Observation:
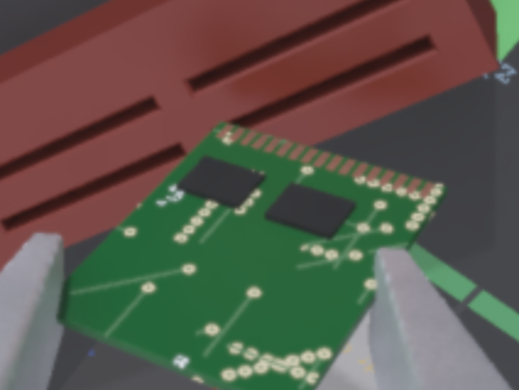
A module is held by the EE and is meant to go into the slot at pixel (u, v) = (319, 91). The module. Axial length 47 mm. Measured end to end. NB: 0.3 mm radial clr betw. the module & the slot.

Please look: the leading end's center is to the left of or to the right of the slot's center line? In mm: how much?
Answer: 3.9 mm right
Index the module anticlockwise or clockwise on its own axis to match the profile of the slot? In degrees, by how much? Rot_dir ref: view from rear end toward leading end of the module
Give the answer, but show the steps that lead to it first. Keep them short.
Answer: Across its leading end, its midline runs from (221, 124) to (447, 190)
Matched to the slot, that would run from (237, 176) to (434, 132)
So it's rolled about 30° clockwise
=> 30° anticlockwise
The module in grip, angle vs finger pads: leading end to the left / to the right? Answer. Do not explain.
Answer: Right
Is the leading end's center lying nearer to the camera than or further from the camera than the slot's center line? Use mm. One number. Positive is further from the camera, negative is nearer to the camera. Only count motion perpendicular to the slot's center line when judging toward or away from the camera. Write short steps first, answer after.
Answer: Leading end at (328, 156), slot at (319, 91)
Gap along the axis ≈ 12.2 mm
Pushed straight in, it lands at (337, 122)
Its miss has a component of 25.0 px further from the camera
Scale that way ≈ 5.95 px/mm
Offset = 25.0 / 5.95 = 4.2 mm
=> 4.2
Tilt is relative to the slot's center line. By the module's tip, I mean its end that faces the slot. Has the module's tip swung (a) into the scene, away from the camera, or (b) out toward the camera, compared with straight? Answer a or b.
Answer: b
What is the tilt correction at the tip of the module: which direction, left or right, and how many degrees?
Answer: Left, 16°
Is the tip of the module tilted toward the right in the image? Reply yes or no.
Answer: yes
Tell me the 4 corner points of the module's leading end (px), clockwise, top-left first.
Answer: (221, 120), (447, 185), (446, 195), (221, 129)
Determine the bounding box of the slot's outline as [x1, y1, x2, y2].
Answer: [213, 37, 434, 142]
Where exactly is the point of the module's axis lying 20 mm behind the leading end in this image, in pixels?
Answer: (264, 234)
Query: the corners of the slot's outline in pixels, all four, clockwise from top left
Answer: (213, 130), (427, 37), (434, 50), (220, 142)
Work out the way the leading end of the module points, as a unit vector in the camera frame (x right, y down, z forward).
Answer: [0.53, -0.51, 0.68]
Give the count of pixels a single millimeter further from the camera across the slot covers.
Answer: 6.0
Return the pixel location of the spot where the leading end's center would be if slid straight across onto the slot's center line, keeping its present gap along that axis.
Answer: (310, 123)
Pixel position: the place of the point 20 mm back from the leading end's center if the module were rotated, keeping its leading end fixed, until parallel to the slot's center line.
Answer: (312, 220)
